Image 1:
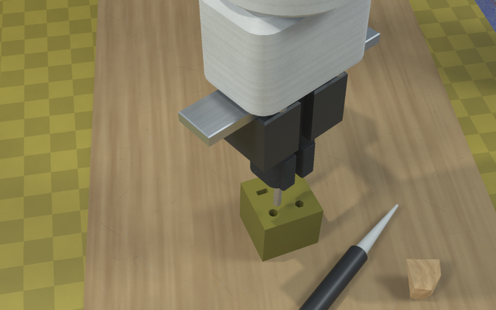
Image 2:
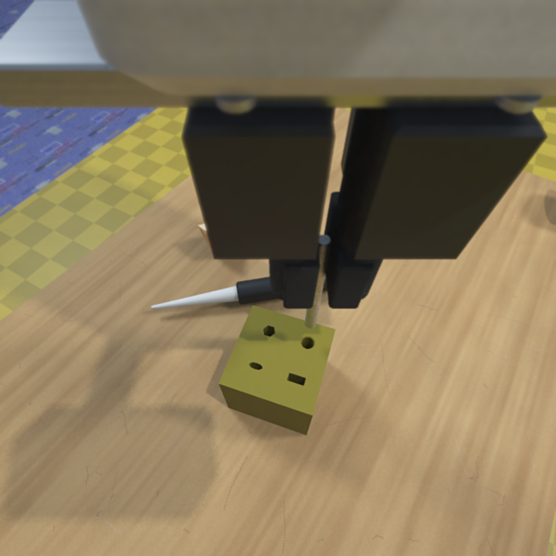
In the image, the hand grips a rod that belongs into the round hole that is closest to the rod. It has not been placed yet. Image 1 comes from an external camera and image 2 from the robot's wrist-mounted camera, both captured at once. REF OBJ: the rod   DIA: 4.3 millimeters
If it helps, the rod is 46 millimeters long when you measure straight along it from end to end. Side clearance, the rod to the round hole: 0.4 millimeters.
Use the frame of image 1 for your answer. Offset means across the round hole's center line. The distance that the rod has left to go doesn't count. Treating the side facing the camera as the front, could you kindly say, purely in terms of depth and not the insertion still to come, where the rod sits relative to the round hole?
In front of it
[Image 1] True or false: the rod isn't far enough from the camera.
True
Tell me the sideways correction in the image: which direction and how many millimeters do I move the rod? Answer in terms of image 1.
Left, 2 mm
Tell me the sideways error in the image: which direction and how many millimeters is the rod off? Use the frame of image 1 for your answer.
Right, 2 mm
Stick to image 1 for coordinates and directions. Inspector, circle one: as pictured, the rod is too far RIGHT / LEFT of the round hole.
Right
